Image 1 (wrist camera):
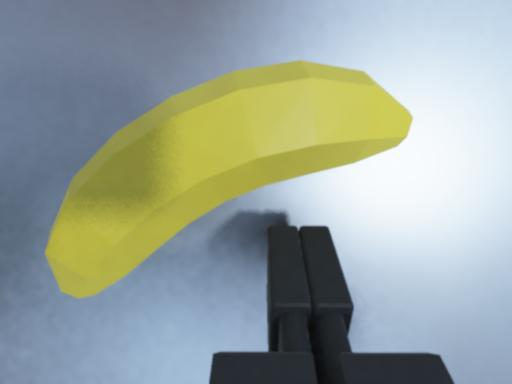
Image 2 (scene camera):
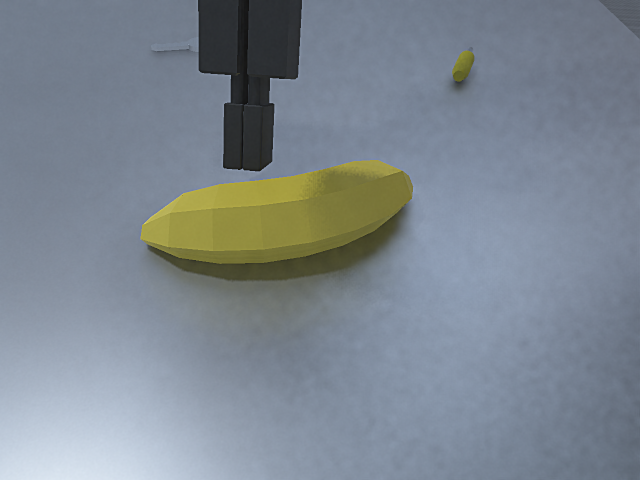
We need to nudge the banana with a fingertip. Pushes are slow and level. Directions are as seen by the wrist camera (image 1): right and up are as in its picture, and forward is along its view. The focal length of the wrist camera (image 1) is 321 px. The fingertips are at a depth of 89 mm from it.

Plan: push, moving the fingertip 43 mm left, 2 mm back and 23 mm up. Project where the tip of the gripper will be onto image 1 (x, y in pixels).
[137, 178]

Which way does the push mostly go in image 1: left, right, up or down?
left

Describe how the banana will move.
It slides, and turns clockwise by about 25° (seen from above).

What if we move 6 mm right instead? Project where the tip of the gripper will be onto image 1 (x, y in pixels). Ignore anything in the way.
[315, 263]
